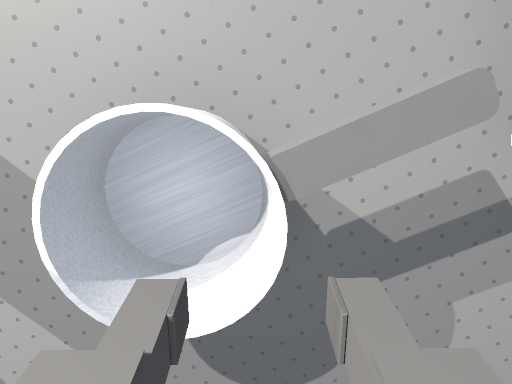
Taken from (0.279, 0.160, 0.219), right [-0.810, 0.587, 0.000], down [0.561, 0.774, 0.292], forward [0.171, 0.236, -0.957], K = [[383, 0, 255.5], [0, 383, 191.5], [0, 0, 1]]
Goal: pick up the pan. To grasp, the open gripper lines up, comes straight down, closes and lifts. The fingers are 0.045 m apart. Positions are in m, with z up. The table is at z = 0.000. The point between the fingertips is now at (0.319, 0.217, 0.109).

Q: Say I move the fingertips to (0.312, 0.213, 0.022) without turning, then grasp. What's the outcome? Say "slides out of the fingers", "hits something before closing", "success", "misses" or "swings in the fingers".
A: success

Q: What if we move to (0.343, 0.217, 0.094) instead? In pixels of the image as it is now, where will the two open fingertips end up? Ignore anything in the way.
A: (146, 308) and (266, 307)
